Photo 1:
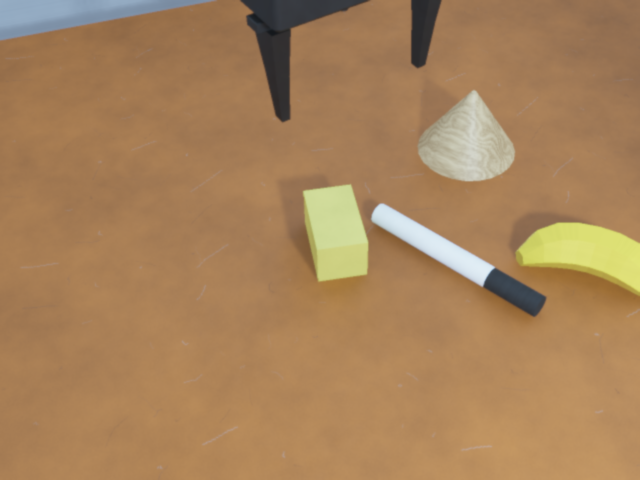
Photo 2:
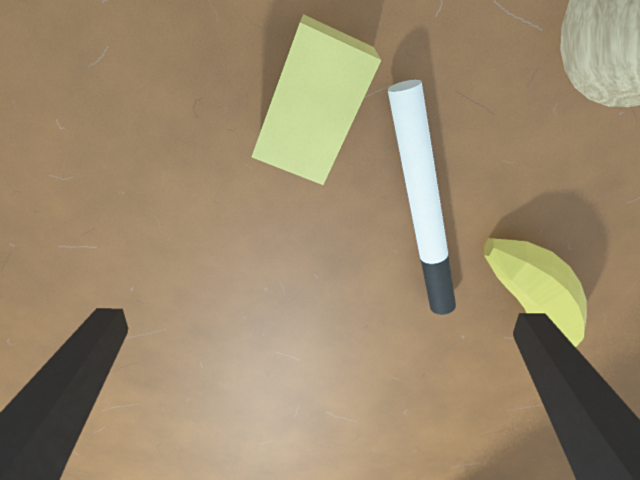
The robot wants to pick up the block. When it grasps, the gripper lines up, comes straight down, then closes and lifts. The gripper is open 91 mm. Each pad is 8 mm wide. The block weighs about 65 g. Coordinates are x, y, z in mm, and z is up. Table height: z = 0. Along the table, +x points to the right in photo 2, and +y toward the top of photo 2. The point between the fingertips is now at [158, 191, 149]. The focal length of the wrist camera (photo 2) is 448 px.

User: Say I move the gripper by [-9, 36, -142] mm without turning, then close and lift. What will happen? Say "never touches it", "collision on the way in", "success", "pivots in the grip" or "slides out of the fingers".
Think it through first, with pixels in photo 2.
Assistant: Open fingertips: [204, 52] and [401, 53]
Their height above the table: 7 mm
Way in: clear.
The fingers overlap it by 27 mm from their tips.
Width at the pads: 38 mm
Once gripped, the pads press on it about 5° from head-on.
Weight: about 65 g
Center of mass: [313, 101], 22 mm horizontally from the middle of where it's gripped
The pads can hold that.
Answer: success

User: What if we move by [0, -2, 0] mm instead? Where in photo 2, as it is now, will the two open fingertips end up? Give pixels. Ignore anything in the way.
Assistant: [127, 325] and [513, 329]

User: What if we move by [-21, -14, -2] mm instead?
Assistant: [61, 355] and [418, 359]
